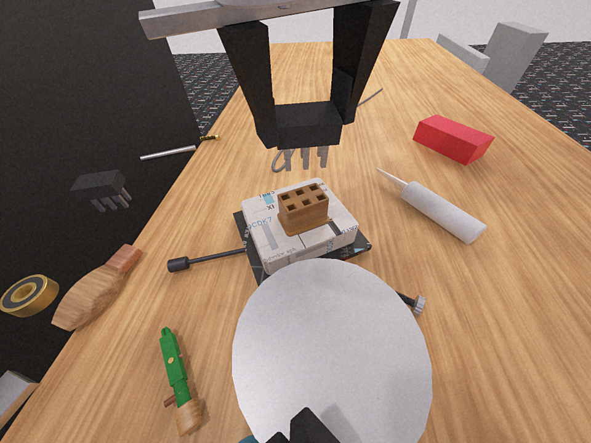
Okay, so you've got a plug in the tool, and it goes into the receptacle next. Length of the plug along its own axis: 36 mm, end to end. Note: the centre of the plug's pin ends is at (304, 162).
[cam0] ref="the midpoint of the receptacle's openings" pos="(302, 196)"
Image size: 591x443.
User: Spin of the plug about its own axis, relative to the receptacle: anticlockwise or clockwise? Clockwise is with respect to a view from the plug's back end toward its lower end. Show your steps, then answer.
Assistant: Across its lower end, its midline runs from (284, 163) to (323, 160)
Matched to the receptacle, that would run from (286, 167) to (321, 156)
So it's rolled about 17° clockwise
So: clockwise

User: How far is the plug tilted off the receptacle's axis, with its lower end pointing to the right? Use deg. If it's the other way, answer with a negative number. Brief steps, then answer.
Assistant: Lower end at (304, 162)
30 mm back along its center line: (305, 122)
If it were straight, that would be at (304, 119)
The difference has a component of 1.5 px to the right
At about 1.68 px/mm, that's 1.5 / 1.68 = 0.9 mm
Its back end leans asin(0.9 / 30) = 2° that way, so its lower end points to the left
So: -2

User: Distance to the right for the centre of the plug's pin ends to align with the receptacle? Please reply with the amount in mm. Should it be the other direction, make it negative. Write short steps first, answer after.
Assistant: Lower end at (304, 162), receptacle at (302, 196)
Gap along the axis ≈ 23.6 mm
Pushed straight in, it lands at (304, 187)
Its miss has a component of 1.7 px to the right
Scale that way ≈ 1.31 px/mm
Offset = 1.7 / 1.31 = 1.3 mm
So: -1.3

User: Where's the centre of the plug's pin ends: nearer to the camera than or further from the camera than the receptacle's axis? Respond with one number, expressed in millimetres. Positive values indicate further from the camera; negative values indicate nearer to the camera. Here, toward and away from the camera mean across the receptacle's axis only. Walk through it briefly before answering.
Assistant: Lower end at (304, 162), receptacle at (302, 196)
Gap along the axis ≈ 23.6 mm
Pushed straight in, it lands at (304, 187)
Its miss has a component of 8.9 px further from the camera
Scale that way ≈ 0.88 px/mm
Offset = 8.9 / 0.88 = 10.1 mm
So: 10.1

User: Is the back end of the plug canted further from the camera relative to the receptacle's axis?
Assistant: no

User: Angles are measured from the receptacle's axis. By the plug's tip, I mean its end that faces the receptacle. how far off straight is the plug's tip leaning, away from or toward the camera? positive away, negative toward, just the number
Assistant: +6°

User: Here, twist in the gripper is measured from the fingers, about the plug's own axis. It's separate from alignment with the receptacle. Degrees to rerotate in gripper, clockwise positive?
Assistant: -18°

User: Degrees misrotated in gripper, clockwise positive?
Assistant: +18°

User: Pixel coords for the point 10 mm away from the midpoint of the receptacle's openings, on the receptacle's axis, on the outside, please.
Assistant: (302, 186)

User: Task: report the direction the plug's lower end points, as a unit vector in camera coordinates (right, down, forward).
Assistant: [0.02, 0.59, 0.81]
